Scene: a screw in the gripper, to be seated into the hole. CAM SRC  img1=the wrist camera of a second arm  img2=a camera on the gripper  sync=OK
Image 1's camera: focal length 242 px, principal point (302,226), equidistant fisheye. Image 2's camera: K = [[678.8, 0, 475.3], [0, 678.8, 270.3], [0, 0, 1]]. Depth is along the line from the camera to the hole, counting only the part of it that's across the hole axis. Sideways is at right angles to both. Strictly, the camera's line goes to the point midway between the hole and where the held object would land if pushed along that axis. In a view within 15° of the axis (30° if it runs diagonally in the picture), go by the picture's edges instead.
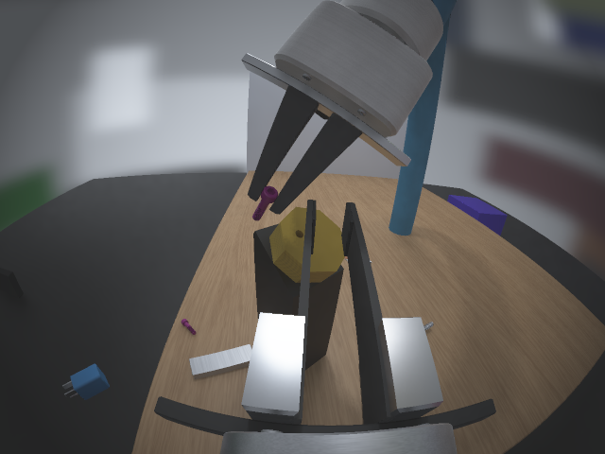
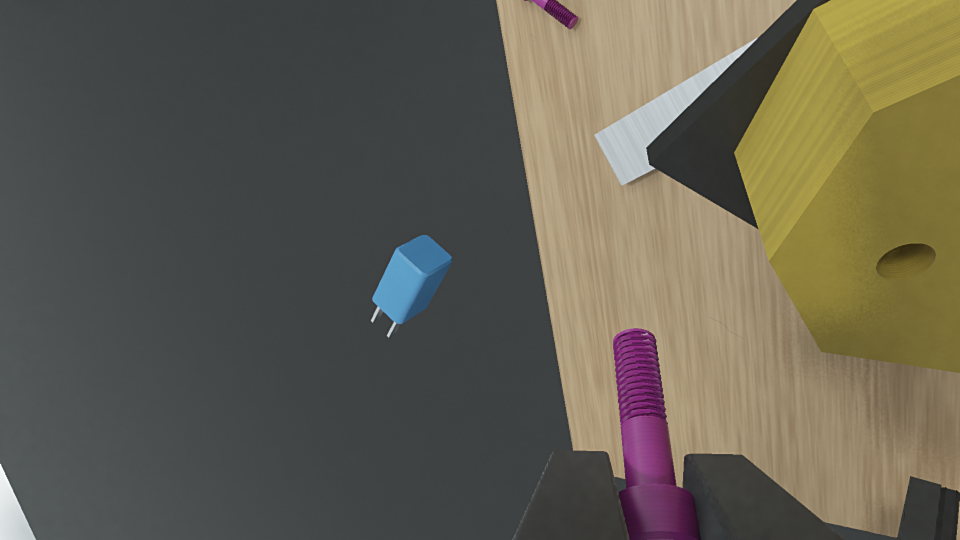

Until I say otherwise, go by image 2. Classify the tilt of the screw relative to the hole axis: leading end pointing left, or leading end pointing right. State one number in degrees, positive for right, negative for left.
0
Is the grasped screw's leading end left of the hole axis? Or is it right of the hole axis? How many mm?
35 mm left
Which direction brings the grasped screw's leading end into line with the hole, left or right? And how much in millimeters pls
35 mm right
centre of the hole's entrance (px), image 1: (299,233)
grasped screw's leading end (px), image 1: (256,217)
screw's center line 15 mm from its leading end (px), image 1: (263,204)
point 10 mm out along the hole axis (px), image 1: (305,226)
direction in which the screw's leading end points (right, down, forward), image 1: [-0.45, 0.50, 0.74]
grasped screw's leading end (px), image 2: (633,339)
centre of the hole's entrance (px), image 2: (905,262)
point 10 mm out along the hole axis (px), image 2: (937,324)
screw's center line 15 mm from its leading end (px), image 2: (645,438)
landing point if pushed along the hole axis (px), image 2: (631,317)
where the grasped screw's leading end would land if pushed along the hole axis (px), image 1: (254,220)
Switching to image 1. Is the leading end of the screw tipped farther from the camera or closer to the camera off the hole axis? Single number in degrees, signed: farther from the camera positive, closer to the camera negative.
1
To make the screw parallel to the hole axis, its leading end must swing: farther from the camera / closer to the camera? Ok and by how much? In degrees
1° closer
